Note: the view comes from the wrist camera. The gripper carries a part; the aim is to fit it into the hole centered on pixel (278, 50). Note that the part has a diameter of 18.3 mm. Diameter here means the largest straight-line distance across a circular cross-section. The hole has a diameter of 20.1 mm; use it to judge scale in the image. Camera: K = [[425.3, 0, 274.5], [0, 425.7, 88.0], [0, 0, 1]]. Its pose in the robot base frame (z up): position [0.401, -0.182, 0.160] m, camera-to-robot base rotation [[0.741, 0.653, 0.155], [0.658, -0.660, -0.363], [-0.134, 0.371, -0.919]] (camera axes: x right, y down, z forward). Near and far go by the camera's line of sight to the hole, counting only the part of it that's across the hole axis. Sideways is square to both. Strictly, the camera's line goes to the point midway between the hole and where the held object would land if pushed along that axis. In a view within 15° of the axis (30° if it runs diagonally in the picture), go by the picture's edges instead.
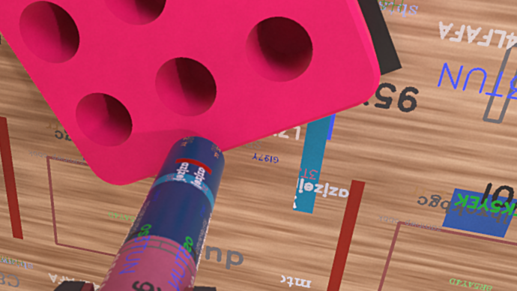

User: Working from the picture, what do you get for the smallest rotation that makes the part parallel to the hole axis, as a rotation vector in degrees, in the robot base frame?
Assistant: [3, -5, 0]

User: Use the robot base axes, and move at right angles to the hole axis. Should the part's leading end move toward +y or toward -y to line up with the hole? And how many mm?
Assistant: +y, 44 mm

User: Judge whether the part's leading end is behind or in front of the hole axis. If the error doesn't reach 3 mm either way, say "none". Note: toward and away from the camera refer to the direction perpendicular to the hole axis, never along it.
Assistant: Behind

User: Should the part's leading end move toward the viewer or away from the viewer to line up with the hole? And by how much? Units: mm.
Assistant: Toward, 44 mm

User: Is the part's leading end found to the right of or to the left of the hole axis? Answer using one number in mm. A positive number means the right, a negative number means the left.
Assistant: -6

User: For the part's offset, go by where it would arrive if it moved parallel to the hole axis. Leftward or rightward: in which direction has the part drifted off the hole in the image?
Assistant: Leftward

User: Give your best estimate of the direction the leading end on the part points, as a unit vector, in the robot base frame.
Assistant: [-0.08, -0.06, -1.00]

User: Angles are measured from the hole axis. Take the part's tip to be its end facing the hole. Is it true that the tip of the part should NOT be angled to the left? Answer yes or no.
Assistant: yes

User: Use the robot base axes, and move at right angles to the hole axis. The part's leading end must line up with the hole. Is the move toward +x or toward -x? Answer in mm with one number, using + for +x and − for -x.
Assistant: -5
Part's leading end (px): [196, 160]
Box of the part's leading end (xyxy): [168, 135, 224, 184]
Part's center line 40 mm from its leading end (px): [161, 252]
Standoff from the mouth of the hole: 5 mm
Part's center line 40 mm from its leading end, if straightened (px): [145, 249]
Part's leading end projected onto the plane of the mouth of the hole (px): [201, 152]
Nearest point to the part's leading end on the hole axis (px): [276, 55]
